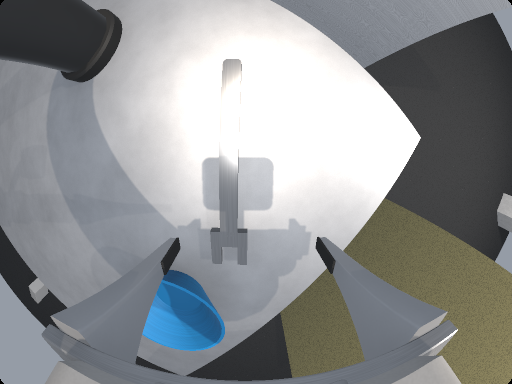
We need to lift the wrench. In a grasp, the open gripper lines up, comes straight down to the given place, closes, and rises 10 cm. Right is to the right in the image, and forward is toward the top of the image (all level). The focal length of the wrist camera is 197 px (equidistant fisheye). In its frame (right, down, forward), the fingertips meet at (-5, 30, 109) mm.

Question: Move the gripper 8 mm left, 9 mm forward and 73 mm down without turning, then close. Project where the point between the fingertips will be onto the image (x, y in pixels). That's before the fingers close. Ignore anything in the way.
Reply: (239, 194)

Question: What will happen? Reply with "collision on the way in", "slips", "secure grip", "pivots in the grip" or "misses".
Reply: secure grip

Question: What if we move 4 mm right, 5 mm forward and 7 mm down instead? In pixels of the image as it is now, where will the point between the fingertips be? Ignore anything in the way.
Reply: (254, 231)

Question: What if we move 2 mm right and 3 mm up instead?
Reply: (252, 247)
